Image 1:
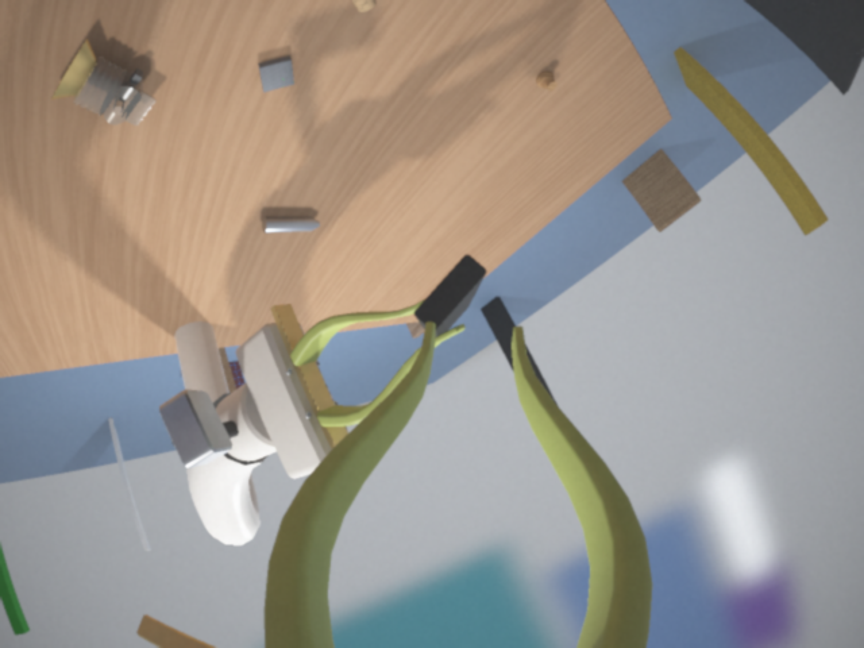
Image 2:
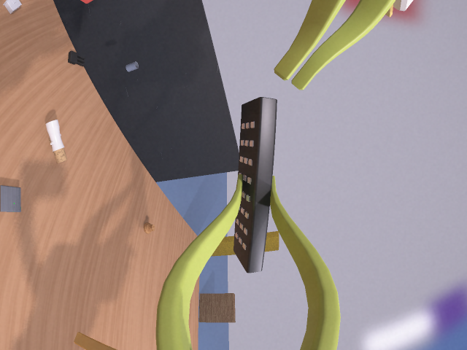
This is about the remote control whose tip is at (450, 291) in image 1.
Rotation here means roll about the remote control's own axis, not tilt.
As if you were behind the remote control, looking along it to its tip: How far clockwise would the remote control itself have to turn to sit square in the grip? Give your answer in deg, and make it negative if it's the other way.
-22
